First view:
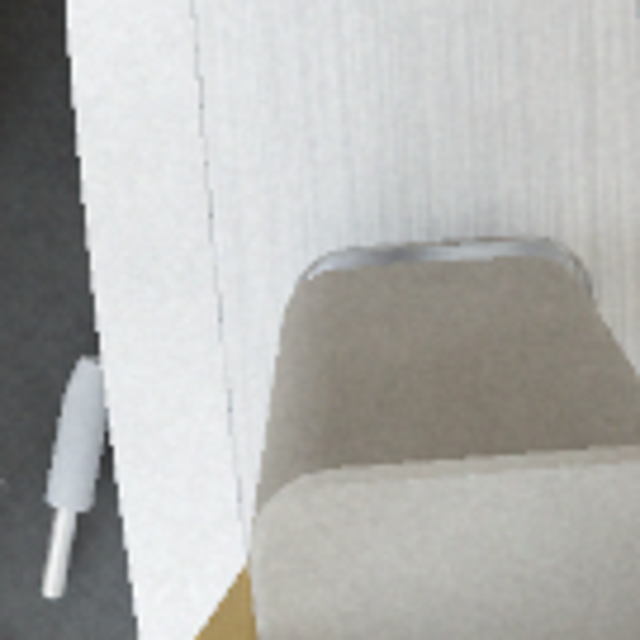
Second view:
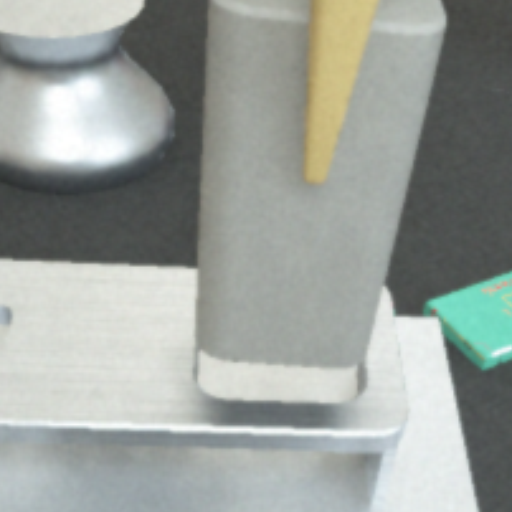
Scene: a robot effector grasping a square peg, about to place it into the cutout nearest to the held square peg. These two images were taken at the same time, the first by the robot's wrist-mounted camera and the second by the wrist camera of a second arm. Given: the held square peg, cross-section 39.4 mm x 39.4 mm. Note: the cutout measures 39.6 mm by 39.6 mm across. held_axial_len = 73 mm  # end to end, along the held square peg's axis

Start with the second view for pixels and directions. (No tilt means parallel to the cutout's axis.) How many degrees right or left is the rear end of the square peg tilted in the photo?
3° right.

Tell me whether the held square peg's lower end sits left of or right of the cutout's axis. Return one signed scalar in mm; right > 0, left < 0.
-0.5

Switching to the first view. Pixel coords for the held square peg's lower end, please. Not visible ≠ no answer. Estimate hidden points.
(439, 405)

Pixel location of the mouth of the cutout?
(447, 389)

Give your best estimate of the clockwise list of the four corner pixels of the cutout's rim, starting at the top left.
(292, 258), (584, 238), (593, 512), (316, 533)

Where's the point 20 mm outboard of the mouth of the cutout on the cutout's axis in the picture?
(457, 430)

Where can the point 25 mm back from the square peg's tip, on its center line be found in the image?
(453, 474)

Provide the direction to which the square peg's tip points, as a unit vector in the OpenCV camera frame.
[-0.09, -0.35, 0.93]

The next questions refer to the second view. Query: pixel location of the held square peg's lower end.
(280, 312)

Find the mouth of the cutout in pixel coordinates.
(280, 342)

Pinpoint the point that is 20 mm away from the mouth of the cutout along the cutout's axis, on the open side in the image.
(285, 273)

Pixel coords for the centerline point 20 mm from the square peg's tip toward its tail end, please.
(290, 238)

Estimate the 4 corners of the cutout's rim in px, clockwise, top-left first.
(201, 288), (354, 295), (366, 401), (195, 395)

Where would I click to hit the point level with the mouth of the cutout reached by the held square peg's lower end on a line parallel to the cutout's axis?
(277, 346)

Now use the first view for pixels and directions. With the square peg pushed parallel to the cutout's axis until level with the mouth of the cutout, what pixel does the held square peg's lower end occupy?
(435, 385)
